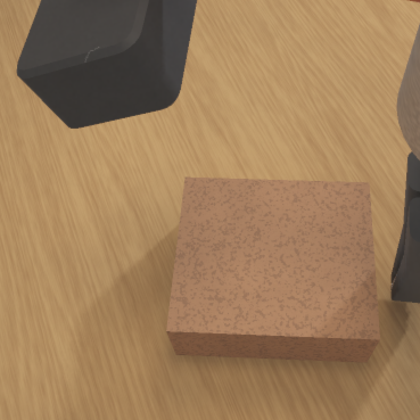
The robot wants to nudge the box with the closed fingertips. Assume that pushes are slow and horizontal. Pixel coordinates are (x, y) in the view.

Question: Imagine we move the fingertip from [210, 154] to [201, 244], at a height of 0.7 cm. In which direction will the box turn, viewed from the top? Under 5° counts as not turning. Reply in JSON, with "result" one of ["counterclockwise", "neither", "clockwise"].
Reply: {"result": "counterclockwise"}
